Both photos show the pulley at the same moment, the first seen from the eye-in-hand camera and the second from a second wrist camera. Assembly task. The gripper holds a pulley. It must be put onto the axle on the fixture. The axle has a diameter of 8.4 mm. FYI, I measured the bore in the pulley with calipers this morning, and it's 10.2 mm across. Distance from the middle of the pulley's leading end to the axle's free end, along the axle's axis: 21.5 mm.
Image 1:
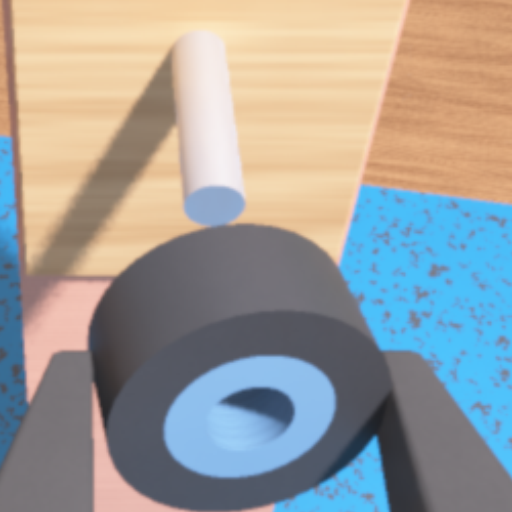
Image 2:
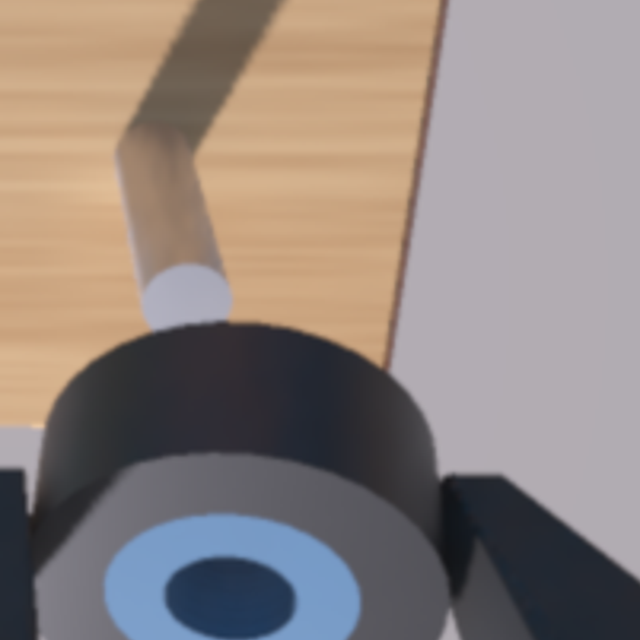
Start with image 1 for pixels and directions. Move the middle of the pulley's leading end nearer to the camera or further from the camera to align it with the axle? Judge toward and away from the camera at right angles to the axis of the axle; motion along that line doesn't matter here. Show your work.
Image 1: leading end at (217, 324), axle at (214, 205)
Image 2: leading end at (234, 457), axle at (186, 303)
Let g be the gap along the axis, d the offset away from image 1's camera, and s the offset to the right in image 1
s ≈ -1.2 mm
In image 1 it looks 14.3 mm out along the axis: 0.75 g + 0.66 d = 14.3
In image 2 it looks 13.5 mm out along the axis: 0.52 g - 0.85 d - 0.1 s = 13.5
Solving: g = 21.4 mm, d = -2.7 mm
Answer: further

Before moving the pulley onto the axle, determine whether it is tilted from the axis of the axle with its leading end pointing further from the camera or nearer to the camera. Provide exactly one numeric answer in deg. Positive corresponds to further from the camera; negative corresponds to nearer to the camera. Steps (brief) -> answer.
If it were straight, the pulley would be seen about 55° from end-on
It's seen about 46° from end-on
Its rear end leans 55 - 46 = 9° nearer to the camera, so its leading end points further from the camera
Answer: 9

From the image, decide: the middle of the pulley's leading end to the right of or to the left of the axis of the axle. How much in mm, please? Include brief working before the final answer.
Leading end at (217, 324), axle at (214, 205)
Gap along the axis ≈ 21.5 mm
Pushed straight on, it lands at (203, 193)
Its miss has a component of 9.0 px to the left
Scale that way ≈ 7.45 px/mm
Offset = 9.0 / 7.45 = 1.2 mm
Answer: left, 1.2 mm

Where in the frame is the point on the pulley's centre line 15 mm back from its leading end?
(249, 417)

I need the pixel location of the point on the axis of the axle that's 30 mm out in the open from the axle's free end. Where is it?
(234, 396)

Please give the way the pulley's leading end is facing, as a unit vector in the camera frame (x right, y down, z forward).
[-0.14, -0.58, 0.80]

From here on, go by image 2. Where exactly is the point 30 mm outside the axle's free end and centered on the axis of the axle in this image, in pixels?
(231, 494)

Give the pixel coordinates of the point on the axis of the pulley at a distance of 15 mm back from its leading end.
(230, 596)

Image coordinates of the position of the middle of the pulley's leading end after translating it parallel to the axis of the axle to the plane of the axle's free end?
(202, 326)
